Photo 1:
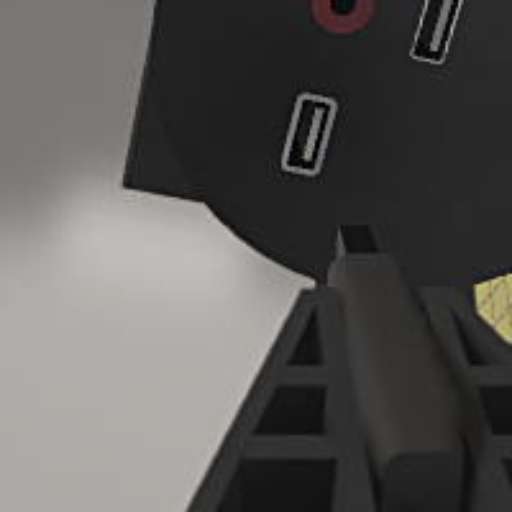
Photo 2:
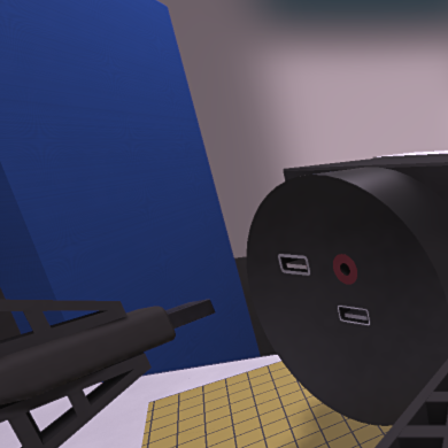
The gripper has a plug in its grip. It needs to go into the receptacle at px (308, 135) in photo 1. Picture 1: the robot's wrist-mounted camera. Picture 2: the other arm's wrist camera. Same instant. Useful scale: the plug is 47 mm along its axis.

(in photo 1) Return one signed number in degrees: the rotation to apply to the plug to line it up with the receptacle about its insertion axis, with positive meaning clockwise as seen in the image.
12

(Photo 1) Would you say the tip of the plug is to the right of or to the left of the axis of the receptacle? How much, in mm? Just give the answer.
Right, 1.1 mm

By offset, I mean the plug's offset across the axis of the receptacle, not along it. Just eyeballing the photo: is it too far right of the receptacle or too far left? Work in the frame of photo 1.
It's too far right.

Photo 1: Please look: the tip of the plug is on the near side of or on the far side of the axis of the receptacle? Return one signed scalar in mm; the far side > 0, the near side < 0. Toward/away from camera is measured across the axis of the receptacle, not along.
+10.1

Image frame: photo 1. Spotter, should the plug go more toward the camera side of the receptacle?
Yes
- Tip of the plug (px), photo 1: x=351, y=261
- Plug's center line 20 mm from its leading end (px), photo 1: x=374, y=340
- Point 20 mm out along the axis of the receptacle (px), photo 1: x=321, y=182
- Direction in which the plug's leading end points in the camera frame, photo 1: [0.00, -0.33, 0.95]
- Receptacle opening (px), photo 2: x=294, y=264
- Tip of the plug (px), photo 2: x=202, y=307
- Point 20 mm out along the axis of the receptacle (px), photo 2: x=237, y=283
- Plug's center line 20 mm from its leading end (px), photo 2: x=122, y=336
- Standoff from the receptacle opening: 27.1 mm
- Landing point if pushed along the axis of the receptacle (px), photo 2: x=281, y=278
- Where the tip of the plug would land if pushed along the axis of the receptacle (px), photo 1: x=329, y=185

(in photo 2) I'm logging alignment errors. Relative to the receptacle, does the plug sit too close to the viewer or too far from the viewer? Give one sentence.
It sits too far from the viewer.

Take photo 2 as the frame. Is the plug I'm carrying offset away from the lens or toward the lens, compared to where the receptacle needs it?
It's offset away from the lens.

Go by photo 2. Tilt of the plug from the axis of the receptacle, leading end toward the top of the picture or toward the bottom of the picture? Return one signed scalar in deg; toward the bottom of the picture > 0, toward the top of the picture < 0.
0
